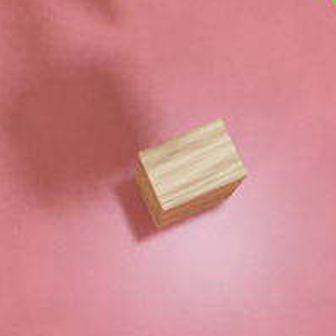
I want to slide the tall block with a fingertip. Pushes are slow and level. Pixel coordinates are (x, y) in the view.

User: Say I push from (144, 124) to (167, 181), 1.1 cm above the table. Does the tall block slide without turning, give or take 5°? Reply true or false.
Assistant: false
